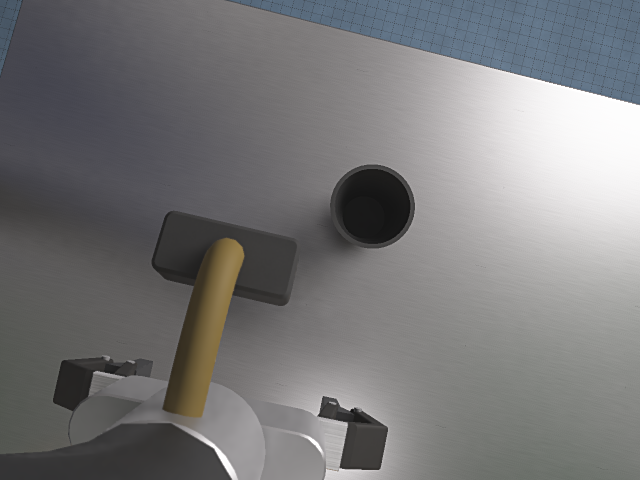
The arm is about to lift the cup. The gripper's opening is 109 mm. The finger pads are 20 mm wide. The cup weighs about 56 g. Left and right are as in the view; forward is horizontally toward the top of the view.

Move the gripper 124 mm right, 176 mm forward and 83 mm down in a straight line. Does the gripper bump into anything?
No
